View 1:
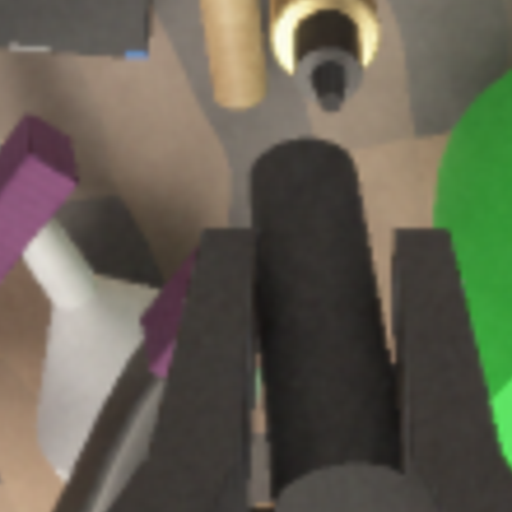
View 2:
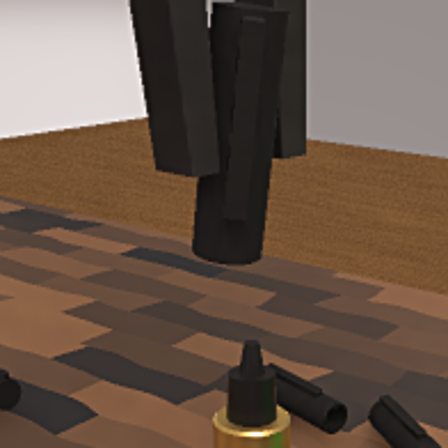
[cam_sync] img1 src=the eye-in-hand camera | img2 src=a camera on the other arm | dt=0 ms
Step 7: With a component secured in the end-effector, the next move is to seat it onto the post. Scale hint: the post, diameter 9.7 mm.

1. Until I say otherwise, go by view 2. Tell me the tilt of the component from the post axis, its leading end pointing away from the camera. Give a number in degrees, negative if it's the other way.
+2
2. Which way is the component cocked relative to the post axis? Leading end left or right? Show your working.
Leading end at [226, 254]
30 mm back along its center line: [243, 79]
If it were straight, that would be at [224, 77]
The difference has a component of 19.0 px right
At about 6.09 px/mm, that's 19.0 / 6.09 = 3.1 mm
Its back end leans asin(3.1 / 30) = 6° that way, so its leading end points left
Answer: Left
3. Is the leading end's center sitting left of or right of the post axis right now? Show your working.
Leading end at [226, 254], post at [251, 342]
Gap along the axis ≈ 17.1 mm
Pushed straight on, it lands at [227, 344]
Its miss has a component of 23.8 px left
Scale that way ≈ 5.46 px/mm
Offset = 23.8 / 5.46 = 4.4 mm
Answer: Left
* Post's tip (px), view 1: [331, 103]
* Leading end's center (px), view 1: [302, 176]
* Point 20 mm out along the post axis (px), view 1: [339, 206]
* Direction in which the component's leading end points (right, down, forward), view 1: [-0.10, -0.66, 0.74]
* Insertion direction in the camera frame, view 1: [-0.04, -0.60, 0.80]
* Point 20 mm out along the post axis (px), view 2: [251, 236]
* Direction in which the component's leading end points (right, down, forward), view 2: [-0.13, 0.92, 0.38]
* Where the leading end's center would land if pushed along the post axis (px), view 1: [298, 91]
